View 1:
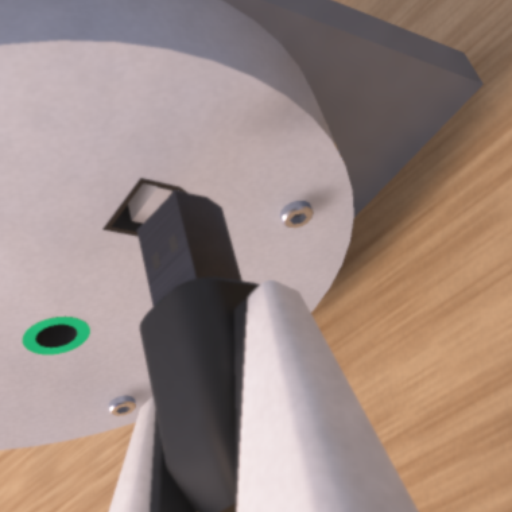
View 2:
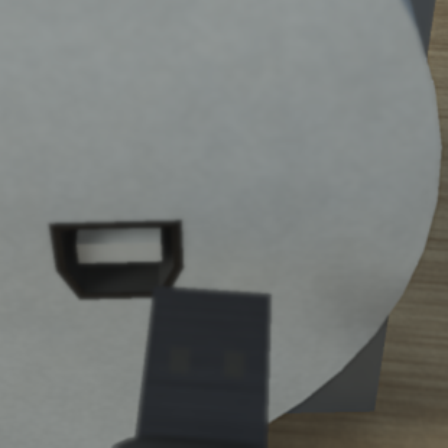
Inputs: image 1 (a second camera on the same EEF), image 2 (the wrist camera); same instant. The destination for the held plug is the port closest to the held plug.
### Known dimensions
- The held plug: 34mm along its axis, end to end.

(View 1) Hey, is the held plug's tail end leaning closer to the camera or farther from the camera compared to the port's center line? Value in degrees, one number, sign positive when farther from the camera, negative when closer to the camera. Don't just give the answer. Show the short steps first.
Leading end at (181, 214)
20 mm back along its center line: (221, 376)
If it were straight, that would be at (225, 366)
The difference has a component of 9.6 px farther from the camera
At about 4.81 px/mm, that's 9.6 / 4.81 = 2.0 mm
Its tail end leans asin(2.0 / 20) = 6° that way, so its leading end points closer to the camera
So: 6
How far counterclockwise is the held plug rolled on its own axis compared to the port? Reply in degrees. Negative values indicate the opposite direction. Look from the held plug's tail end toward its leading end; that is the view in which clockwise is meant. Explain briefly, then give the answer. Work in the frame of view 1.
Across its leading end, its midline runs from (154, 208) to (207, 218)
Matched to the port, that would run from (154, 209) to (208, 218)
So it's rolled about 1° clockwise
So: -1
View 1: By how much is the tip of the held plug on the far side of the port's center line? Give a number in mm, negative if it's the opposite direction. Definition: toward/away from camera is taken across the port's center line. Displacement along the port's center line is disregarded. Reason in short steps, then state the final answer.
View 1: leading end at (181, 214), port at (153, 211)
View 2: leading end at (212, 318), port at (119, 261)
Let g be the gap along the axis, d the offset away from view 1's camera, and s the offset to the right in view 1
s ≈ 3.1 mm
In view 1 it looks 1.1 mm out along the axis: 0.78 g + 0.62 d - 0.01 s = 1.1
In view 2 it looks 6.7 mm across the axis (right is positive): -0.7 d + 0.71 s = 6.7
Solving: g = 6.6 mm, d = -6.4 mm
So: -6.4
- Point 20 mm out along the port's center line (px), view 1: (189, 350)
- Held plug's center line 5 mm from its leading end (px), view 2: (207, 382)
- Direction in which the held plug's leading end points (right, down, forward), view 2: [0.09, -0.66, 0.75]
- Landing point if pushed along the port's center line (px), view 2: (209, 244)
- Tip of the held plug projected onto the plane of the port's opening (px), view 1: (169, 171)
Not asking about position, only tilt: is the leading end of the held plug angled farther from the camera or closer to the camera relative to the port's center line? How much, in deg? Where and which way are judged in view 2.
Closer, 3°
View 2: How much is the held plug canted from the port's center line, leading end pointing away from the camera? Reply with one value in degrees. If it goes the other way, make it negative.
-3
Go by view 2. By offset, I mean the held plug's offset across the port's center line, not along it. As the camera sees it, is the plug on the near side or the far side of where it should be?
the near side
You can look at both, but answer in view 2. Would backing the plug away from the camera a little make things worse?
No
